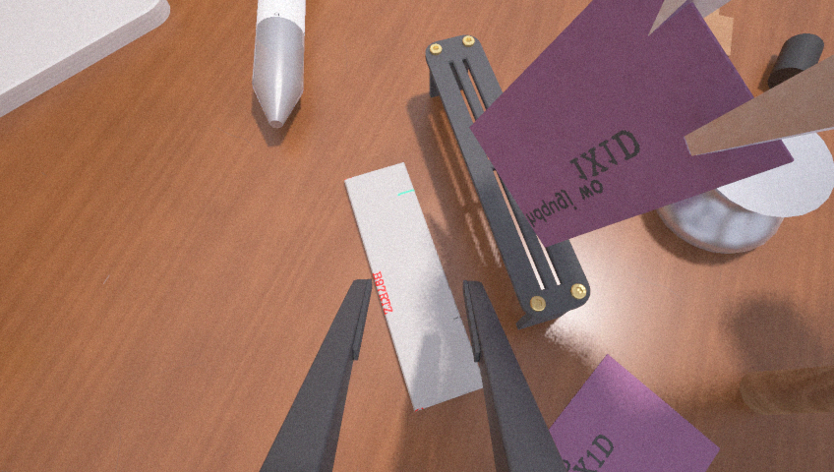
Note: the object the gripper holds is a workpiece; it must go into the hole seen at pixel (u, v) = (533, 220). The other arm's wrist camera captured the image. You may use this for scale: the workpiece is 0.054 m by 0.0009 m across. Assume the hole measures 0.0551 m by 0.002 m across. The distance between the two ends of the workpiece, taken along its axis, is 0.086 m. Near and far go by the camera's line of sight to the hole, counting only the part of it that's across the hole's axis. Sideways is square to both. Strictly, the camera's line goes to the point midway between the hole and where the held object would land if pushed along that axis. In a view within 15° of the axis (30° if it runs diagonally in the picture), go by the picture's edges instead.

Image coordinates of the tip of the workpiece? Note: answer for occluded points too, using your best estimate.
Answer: [507, 186]

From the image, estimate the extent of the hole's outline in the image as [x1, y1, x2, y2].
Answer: [507, 163, 562, 283]

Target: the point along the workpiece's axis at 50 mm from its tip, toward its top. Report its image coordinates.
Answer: [599, 128]

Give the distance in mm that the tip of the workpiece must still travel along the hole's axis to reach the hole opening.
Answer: 14.1 mm

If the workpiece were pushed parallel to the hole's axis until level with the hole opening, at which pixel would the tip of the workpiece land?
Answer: [501, 202]

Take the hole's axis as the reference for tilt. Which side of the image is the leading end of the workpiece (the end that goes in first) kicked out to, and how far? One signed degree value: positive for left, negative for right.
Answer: 21°

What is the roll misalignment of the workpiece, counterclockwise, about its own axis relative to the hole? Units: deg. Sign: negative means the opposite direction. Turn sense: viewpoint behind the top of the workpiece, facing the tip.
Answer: 19

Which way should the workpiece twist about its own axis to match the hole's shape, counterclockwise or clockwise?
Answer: Clockwise

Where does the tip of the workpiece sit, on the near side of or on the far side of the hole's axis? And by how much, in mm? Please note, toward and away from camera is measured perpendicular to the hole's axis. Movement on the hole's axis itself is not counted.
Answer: Far side, 1.6 mm

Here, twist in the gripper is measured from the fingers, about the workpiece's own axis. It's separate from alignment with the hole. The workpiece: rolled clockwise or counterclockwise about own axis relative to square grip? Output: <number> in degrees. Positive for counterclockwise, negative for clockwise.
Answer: 19
